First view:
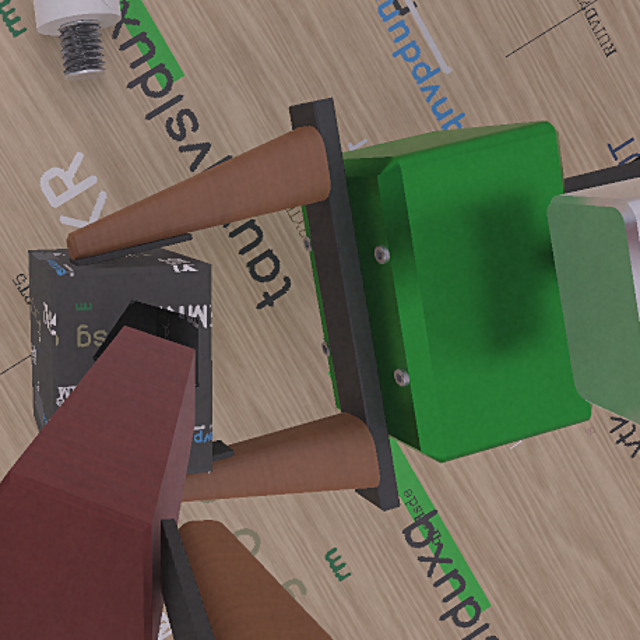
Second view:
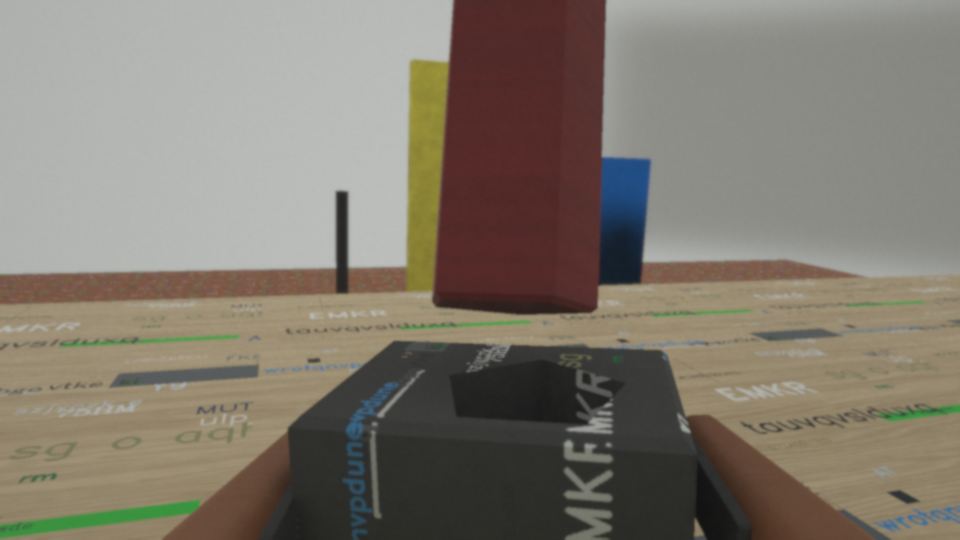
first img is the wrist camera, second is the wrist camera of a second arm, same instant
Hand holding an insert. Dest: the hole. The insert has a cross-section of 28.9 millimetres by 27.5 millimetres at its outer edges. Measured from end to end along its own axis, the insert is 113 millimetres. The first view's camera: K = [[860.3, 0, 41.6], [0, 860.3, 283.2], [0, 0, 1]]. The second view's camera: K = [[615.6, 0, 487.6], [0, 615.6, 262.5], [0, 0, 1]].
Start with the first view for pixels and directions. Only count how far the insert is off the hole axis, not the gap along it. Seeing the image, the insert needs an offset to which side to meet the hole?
The right

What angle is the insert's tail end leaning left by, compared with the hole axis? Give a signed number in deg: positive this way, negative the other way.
18.3

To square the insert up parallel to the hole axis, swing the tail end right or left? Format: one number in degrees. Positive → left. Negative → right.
-18.3

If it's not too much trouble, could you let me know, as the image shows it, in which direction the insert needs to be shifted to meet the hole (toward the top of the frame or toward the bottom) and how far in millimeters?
Toward the top of the frame, 4.5 mm

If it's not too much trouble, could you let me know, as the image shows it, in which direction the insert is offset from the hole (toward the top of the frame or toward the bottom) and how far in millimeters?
Toward the bottom of the frame, 4.5 mm
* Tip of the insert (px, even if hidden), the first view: [144, 383]
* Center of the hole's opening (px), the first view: [151, 355]
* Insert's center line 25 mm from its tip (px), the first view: [132, 408]
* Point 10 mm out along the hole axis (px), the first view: [160, 363]
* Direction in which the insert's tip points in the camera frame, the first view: [0.22, -0.11, 0.97]
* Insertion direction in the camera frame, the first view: [-0.10, -0.12, 0.99]
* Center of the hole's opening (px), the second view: [531, 389]
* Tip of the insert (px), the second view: [507, 307]
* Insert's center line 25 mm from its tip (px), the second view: [515, 161]
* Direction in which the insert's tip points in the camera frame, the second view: [-0.06, 0.99, -0.16]
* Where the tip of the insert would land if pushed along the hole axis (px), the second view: [508, 378]
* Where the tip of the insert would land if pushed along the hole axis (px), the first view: [134, 372]

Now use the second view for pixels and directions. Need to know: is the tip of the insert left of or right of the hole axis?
Left

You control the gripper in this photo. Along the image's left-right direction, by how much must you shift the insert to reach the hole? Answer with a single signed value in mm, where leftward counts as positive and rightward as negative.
-3.7 mm
